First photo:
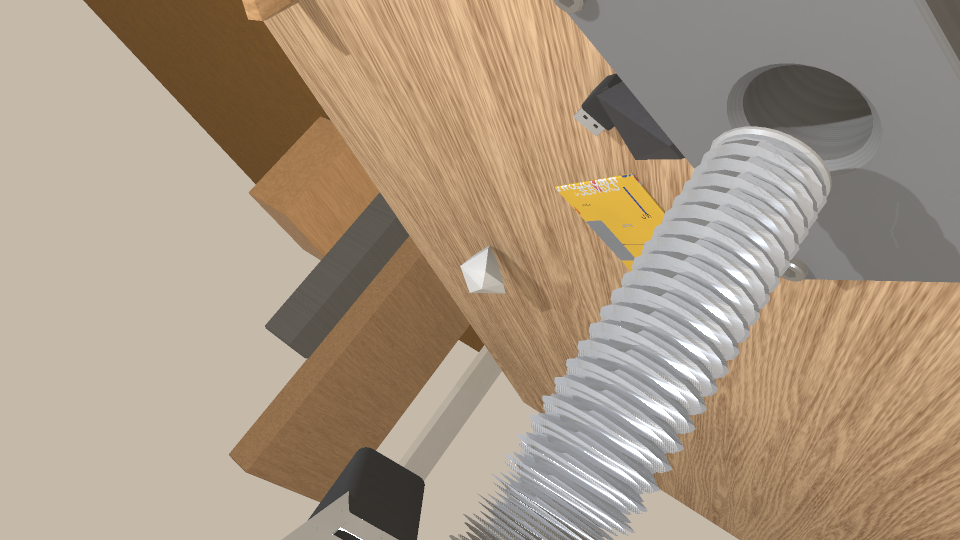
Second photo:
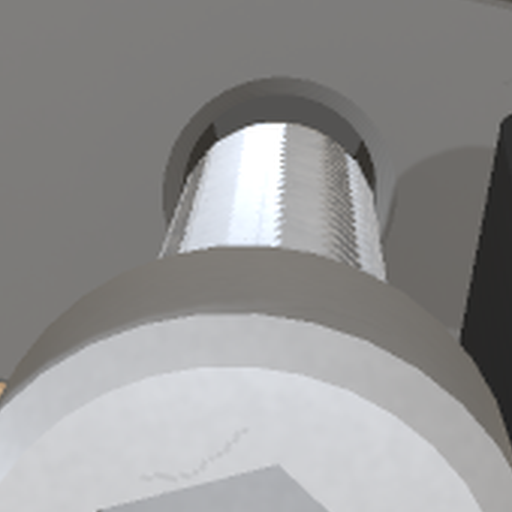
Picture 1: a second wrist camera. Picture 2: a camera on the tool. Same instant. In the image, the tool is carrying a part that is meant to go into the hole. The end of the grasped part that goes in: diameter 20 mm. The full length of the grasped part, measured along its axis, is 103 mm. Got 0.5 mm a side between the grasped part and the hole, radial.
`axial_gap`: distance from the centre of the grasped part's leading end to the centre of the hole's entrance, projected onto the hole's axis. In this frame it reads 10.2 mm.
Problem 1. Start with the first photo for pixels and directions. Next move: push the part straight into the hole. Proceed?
Yes. It's lined up and straight, so slide it straight in.
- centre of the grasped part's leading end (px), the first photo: (769, 168)
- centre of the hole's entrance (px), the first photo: (798, 123)
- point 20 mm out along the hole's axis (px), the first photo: (742, 212)
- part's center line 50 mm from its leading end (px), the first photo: (609, 424)
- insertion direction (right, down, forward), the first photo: [0.58, -0.76, 0.27]
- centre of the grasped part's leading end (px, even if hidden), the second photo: (275, 217)
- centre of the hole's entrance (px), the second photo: (278, 196)
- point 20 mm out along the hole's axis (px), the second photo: (273, 234)
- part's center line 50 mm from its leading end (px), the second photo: (261, 346)
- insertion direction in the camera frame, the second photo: [0.11, -0.36, 0.93]
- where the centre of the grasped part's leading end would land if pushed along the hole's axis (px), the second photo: (278, 198)
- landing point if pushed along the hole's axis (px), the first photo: (797, 124)
